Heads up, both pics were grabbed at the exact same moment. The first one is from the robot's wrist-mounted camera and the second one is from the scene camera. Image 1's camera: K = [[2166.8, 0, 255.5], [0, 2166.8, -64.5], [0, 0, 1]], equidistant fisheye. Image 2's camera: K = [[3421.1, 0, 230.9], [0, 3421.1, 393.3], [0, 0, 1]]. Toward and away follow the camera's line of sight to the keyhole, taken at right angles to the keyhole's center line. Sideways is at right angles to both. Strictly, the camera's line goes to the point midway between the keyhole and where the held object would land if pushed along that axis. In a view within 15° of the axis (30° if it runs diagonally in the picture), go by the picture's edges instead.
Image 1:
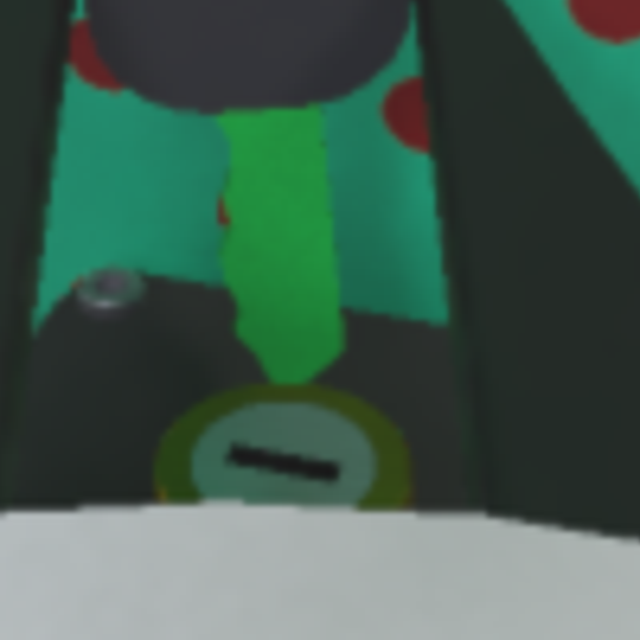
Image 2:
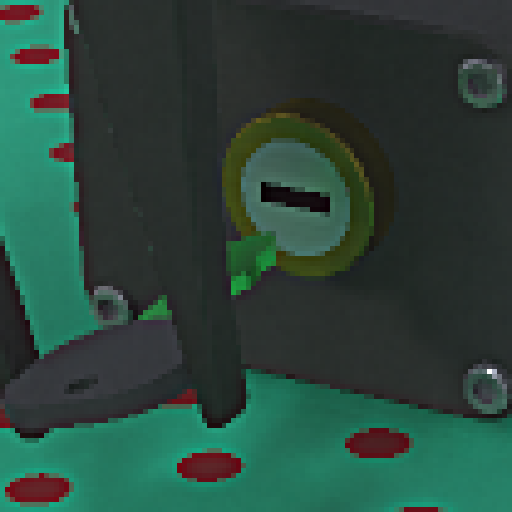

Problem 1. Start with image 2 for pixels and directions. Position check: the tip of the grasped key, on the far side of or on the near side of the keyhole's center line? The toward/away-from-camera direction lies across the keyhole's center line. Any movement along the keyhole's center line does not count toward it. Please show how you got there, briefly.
Image 2: tip at [266, 240], keyhole at [295, 198]
Image 1: tip at [290, 375], keyhole at [283, 463]
Let g be the gap along the axis, d the offset away from image 2's camera, and s the offset downward in image 2
s ≈ 2.1 mm
In image 2 it looks 5.7 mm out along the axis: 0.62 g + 0.79 d = 5.7
In image 1 it looks 0.6 mm across the axis (right is positive): 0.91 d - 0.4 s = 0.6
Solving: g = 7.2 mm, d = 1.6 mm
Answer: far side
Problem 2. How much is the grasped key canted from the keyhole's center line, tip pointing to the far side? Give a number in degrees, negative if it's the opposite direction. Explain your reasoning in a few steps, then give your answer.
Tip at [266, 240]
30 mm back along its center line: [148, 343]
If it were straight, that would be at [128, 340]
The difference has a component of 14.2 px to the near side
At about 6.76 px/mm, that's 14.2 / 6.76 = 2.1 mm
Its rear end leans asin(2.1 / 30) = 4° that way, so its tip points to the far side
Answer: +4
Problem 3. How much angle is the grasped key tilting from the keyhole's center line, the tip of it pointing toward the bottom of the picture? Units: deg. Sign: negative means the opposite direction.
-3
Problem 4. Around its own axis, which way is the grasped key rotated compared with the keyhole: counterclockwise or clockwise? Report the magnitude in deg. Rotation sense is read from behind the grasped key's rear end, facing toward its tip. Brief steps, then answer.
Across its tip, its midline runs from [263, 233] to [268, 248]
Matched to the keyhole, that would run from [265, 233] to [266, 248]
So it's rolled about 16° counterclockwise
Answer: counterclockwise, 16 deg
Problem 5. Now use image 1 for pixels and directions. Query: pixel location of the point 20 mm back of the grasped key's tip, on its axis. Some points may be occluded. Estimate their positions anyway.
[267, 169]
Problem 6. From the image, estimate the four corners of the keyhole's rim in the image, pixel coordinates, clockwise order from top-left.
[231, 443], [343, 464], [335, 484], [223, 463]
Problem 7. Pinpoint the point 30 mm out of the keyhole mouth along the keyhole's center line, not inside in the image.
[282, 162]
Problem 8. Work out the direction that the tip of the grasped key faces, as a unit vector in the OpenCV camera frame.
[0.09, 0.87, 0.48]
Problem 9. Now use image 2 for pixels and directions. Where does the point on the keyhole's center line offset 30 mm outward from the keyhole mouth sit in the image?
[160, 293]
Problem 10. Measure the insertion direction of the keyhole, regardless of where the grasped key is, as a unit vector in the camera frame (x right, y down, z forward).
[0.52, -0.40, 0.76]
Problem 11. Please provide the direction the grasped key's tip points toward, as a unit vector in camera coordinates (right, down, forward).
[0.44, -0.41, 0.80]
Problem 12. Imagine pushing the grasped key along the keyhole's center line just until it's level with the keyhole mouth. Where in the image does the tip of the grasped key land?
[297, 218]
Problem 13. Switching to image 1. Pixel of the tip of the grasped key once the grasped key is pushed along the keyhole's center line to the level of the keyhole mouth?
[290, 442]
